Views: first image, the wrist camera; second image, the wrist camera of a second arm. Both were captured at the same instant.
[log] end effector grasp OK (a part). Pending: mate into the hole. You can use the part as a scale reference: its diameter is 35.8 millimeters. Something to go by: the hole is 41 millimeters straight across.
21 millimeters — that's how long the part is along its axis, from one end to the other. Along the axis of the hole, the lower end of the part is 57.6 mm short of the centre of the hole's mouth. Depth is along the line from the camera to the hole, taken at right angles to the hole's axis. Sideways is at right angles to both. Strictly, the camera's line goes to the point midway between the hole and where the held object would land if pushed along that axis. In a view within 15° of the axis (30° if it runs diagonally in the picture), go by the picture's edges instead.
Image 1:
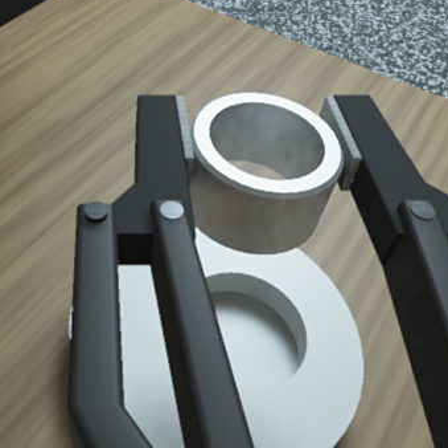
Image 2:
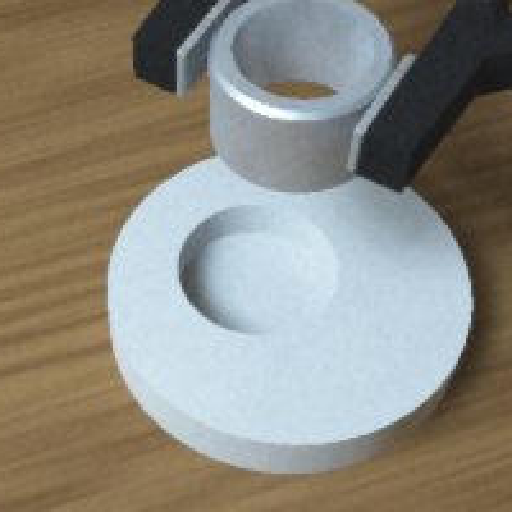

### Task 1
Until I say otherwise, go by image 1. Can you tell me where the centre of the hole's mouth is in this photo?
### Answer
x=241, y=326
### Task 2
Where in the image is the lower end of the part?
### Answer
x=247, y=198
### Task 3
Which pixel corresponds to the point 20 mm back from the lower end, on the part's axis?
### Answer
x=265, y=141
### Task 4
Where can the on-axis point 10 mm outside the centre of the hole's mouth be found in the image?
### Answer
x=246, y=309
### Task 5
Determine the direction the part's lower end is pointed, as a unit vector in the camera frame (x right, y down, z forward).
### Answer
[-0.04, 0.74, 0.67]
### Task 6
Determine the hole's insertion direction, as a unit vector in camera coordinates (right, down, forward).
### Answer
[0.00, 0.74, 0.67]
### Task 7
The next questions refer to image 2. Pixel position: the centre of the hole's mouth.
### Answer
x=257, y=267
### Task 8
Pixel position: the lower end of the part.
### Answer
x=296, y=127
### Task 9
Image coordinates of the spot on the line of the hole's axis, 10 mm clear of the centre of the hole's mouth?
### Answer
x=260, y=243
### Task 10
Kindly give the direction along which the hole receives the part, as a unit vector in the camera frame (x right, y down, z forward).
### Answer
[0.00, 0.50, 0.87]
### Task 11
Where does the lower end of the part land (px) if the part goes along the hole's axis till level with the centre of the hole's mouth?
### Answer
x=275, y=289
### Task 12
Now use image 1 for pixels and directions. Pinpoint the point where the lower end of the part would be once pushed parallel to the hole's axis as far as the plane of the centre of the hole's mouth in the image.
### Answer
x=217, y=316
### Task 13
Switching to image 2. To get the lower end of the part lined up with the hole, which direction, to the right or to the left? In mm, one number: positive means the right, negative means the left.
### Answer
-5.1
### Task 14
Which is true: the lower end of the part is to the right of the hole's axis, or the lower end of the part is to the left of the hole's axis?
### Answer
Right
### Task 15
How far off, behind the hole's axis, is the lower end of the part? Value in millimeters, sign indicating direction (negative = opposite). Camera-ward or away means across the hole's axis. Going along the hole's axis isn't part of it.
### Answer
-6.1
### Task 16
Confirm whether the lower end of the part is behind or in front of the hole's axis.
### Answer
In front
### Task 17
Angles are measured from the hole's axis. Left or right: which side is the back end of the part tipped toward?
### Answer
Left
